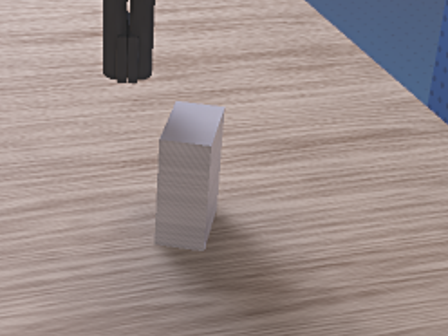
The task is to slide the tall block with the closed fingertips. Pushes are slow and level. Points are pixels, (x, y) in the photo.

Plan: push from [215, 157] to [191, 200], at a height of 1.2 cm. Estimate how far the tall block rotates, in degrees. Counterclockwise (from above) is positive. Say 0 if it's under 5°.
0
